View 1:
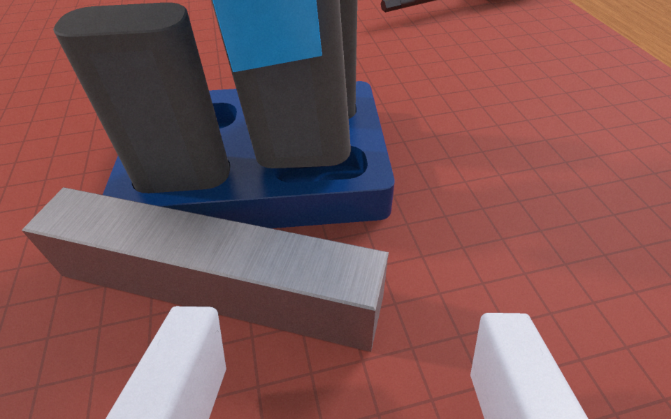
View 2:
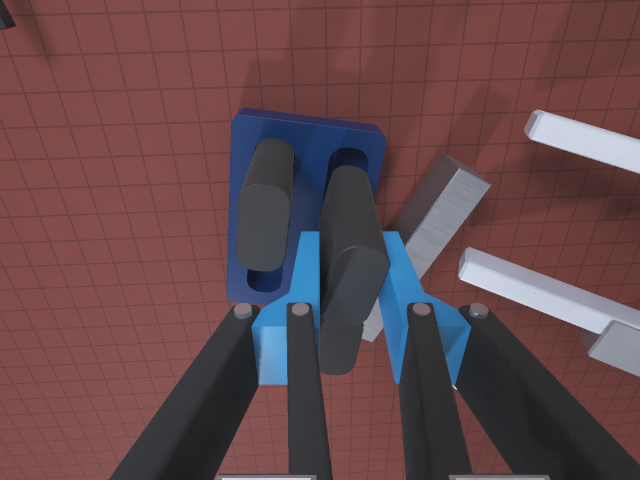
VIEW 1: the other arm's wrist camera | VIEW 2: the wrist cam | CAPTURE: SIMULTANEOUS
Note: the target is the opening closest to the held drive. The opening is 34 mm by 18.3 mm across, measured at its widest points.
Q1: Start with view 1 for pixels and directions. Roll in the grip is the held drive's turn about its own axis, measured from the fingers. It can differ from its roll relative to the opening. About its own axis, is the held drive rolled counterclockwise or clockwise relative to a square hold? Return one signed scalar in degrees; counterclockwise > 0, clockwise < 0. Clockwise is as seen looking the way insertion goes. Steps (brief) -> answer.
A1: Across its tip, its midline runs from [258, 153] to [349, 149]
Square in the fingers, that would run from [258, 161] to [347, 142]
So it's rolled about 15° clockwise
Final answer: -15
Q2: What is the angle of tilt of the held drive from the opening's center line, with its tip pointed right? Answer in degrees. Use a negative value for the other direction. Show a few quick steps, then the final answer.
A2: Tip at [303, 151]
30 mm back along its center line: [289, 73]
If it were straight, that would be at [296, 74]
The difference has a component of 6.4 px left
At about 3.34 px/mm, that's 6.4 / 3.34 = 1.9 mm
Its tail end leans asin(1.9 / 30) = 4° that way, so its tip points right
Final answer: 4
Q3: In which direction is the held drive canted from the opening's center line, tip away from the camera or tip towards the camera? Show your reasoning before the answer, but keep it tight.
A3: Tip at [303, 151]
30 mm back along its center line: [289, 73]
If it were straight, that would be at [296, 74]
The difference has a component of 1.7 px away from the camera
At about 1.75 px/mm, that's 1.7 / 1.75 = 1.0 mm
Its tail end leans asin(1.0 / 30) = 2° that way, so its tip points towards the camera
Final answer: towards
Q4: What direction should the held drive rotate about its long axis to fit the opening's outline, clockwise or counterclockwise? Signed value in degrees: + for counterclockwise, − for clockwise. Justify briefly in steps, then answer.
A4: Across its tip, its midline runs from [258, 153] to [349, 149]
Matched to the opening, that would run from [258, 157] to [349, 146]
So it's rolled about 7° clockwise
Final answer: 7
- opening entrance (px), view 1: [320, 163]
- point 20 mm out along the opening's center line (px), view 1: [317, 117]
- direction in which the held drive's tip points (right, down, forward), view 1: [0.08, 0.69, 0.72]
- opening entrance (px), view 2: [345, 183]
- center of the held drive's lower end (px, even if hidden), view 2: [343, 199]
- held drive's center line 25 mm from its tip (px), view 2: [346, 226]
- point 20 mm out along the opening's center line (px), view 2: [349, 200]
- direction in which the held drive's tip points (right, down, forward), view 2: [0.00, -0.53, 0.85]
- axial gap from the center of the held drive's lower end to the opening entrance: 5.5 mm
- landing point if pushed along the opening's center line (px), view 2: [342, 194]
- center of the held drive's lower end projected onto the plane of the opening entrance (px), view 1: [304, 163]
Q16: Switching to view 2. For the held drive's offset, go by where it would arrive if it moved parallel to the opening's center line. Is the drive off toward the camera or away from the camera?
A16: away from the camera
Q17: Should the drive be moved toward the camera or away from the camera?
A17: toward the camera
